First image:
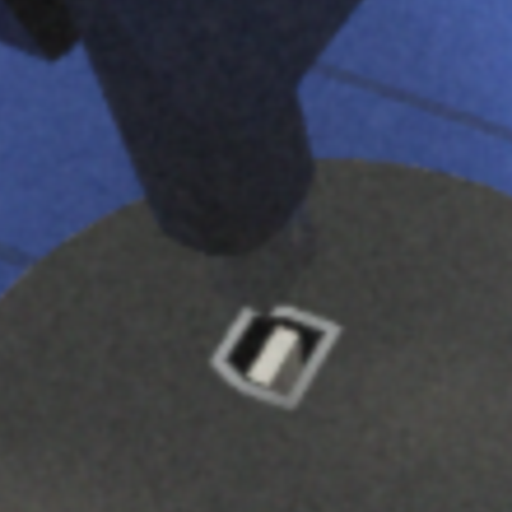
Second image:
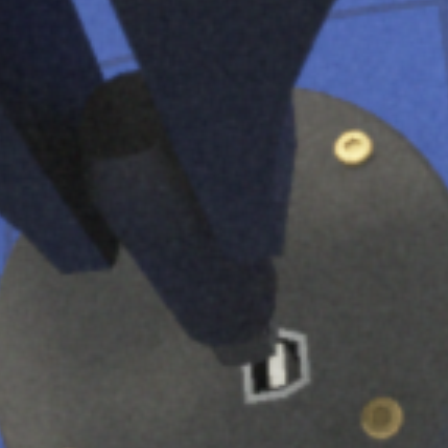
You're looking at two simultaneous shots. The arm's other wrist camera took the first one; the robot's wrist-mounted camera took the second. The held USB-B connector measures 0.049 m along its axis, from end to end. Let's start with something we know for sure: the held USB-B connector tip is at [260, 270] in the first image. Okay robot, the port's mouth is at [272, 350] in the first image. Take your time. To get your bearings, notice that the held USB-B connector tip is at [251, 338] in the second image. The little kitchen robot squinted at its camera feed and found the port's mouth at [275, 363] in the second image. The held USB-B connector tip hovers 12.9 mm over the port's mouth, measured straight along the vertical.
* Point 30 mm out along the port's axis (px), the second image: [212, 296]
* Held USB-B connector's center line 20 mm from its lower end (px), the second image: [212, 267]

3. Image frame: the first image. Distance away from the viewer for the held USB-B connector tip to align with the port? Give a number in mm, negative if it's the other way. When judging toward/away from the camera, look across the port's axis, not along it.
0
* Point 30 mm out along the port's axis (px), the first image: [245, 137]

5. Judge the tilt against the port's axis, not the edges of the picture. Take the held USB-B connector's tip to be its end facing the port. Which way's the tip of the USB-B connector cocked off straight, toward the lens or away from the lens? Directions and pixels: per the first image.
Away

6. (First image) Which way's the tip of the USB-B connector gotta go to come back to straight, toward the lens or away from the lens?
Toward
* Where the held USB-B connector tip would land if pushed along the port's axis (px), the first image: [272, 351]
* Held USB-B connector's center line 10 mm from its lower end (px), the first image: [239, 205]

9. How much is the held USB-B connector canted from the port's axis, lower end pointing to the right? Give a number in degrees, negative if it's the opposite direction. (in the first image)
+6

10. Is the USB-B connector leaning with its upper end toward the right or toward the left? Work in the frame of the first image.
Its upper end is leaning toward the left.
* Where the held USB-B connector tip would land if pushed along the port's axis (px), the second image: [275, 363]
